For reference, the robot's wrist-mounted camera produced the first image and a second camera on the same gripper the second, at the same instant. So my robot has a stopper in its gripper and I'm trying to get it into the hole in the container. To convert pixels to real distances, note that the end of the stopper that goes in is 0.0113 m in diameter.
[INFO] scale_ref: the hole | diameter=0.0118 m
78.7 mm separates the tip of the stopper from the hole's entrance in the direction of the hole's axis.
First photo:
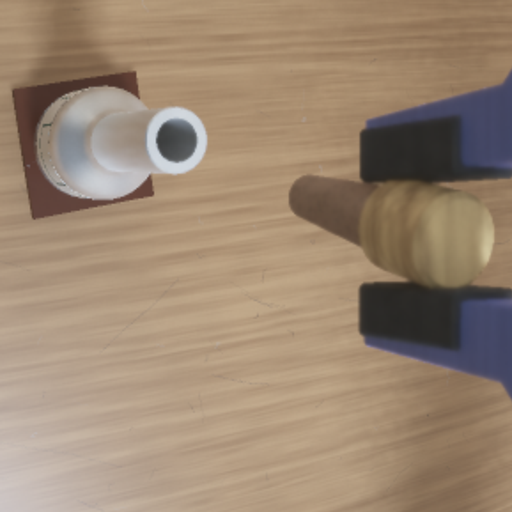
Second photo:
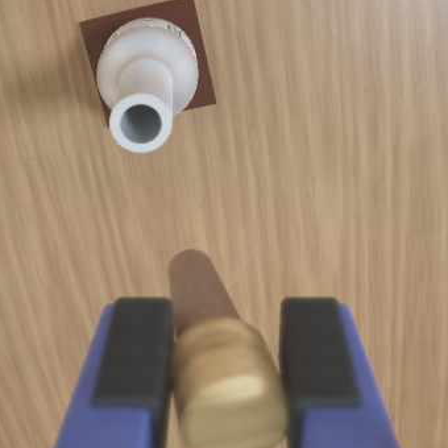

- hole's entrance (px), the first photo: (176, 140)
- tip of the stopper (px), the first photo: (307, 196)
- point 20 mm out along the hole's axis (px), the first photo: (208, 139)
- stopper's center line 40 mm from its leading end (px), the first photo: (432, 235)
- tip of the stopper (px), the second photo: (190, 269)
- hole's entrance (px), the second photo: (140, 124)
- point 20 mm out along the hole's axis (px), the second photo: (137, 146)
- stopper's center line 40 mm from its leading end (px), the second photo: (229, 397)
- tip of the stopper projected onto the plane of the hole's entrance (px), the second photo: (183, 139)
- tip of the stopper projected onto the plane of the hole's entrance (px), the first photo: (157, 185)
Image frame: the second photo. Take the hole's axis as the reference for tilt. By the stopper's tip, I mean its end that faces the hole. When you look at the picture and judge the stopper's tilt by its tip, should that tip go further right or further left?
The tip should go further right.
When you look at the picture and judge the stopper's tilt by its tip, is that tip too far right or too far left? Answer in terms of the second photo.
The tip is too far left.
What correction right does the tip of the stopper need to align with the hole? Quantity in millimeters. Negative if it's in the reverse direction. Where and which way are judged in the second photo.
-12.2
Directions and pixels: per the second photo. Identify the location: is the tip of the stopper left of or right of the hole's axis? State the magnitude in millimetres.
right, 12.2 mm
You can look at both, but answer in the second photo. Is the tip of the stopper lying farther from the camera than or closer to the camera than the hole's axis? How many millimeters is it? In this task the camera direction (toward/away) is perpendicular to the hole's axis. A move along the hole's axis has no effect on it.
farther, 4.2 mm
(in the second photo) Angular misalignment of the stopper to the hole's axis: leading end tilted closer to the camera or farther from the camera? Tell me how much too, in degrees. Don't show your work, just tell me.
farther, 1°
